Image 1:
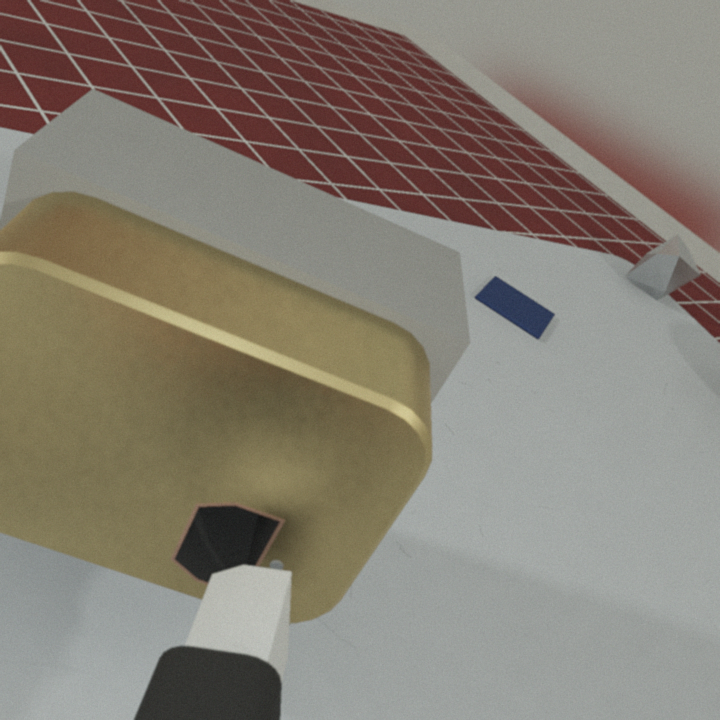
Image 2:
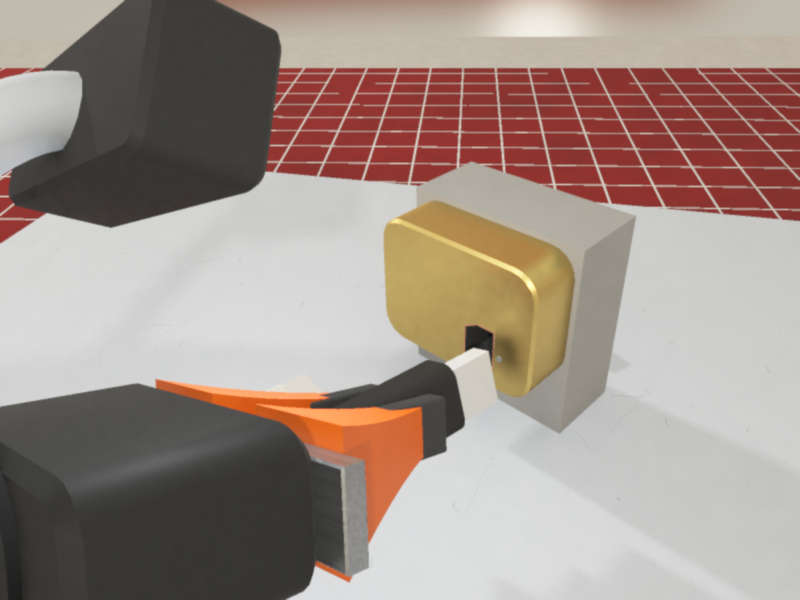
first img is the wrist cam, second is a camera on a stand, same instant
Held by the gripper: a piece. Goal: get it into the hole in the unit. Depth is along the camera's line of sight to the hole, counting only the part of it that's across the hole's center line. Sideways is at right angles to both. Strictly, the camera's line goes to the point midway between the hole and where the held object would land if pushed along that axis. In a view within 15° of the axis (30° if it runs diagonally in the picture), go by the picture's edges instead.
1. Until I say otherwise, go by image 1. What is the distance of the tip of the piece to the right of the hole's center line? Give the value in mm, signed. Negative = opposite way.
6.2
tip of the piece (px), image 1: (251, 609)
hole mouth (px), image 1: (223, 546)
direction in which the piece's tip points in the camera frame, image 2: [0.76, -0.33, 0.56]
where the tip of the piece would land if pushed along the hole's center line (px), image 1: (259, 572)
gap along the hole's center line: 6.9 mm

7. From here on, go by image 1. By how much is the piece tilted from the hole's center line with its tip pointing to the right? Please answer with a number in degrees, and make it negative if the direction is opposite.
4.4

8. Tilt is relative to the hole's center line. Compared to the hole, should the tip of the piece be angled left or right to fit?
Left.
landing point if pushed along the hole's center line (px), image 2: (494, 363)
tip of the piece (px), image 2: (481, 373)

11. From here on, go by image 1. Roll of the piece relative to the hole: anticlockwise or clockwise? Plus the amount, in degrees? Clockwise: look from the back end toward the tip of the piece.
anticlockwise, 20.4 degrees
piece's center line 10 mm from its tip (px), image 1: (234, 665)

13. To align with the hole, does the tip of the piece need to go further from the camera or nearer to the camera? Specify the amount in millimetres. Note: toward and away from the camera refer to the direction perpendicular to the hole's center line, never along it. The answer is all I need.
nearer, 4.0 mm

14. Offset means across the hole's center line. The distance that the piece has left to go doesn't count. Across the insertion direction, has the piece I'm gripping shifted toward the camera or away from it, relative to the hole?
It has shifted away from the camera.
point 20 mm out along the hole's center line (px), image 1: (191, 663)

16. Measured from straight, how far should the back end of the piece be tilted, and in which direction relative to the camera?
3.9°, away from the camera

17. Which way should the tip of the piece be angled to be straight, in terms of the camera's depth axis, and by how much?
Toward the camera, 3.9°
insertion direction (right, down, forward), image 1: [0.06, -0.55, 0.83]
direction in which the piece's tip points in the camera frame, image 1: [0.12, -0.48, 0.87]
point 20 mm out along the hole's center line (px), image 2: (438, 376)
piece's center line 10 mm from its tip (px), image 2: (459, 385)
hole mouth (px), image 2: (478, 348)

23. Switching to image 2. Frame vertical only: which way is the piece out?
Toward the bottom
